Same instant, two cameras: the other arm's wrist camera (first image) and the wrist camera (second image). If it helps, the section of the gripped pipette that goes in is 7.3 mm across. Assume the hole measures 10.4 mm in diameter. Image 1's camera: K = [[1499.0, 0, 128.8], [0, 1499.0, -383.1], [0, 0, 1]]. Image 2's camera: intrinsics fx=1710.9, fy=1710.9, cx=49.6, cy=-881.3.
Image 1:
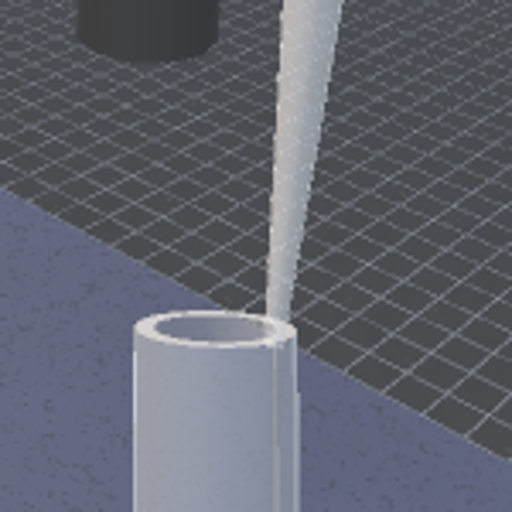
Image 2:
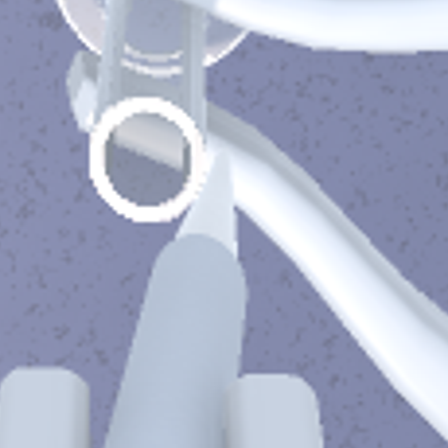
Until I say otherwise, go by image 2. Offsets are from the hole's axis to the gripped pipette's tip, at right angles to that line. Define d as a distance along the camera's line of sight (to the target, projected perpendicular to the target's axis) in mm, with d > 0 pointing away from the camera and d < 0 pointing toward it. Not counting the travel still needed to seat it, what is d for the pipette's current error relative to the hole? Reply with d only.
-1.2
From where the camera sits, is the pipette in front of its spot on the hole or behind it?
in front
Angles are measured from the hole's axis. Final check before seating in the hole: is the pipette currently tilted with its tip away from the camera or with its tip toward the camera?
It is tilted with its tip 10° away from the camera.
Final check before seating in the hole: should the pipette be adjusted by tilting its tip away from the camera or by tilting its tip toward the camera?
It should be adjusted by tilting its tip 10° toward the camera.
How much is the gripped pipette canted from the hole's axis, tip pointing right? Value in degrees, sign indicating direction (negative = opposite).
4
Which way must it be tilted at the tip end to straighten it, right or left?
left
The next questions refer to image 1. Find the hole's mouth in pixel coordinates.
(215, 328)
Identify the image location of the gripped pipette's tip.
(273, 347)
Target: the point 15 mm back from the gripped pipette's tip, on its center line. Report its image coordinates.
(295, 148)
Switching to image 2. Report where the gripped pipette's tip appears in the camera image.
(224, 154)
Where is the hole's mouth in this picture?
(147, 159)
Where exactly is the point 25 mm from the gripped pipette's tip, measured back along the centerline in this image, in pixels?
(211, 219)
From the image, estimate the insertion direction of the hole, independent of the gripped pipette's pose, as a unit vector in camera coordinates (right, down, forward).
[0.08, 0.13, 0.99]
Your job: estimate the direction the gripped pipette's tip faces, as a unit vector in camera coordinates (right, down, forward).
[0.15, 0.30, 0.94]
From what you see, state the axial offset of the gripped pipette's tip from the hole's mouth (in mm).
0.3
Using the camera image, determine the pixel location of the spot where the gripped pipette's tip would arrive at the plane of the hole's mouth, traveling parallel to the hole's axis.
(224, 153)
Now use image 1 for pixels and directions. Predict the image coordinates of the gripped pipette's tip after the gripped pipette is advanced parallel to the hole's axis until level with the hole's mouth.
(273, 351)
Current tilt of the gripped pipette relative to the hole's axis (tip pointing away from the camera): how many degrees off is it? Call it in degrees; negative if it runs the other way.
-8
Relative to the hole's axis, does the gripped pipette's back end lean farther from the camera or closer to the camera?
Farther
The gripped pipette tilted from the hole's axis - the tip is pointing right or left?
Left
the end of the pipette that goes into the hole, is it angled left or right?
left
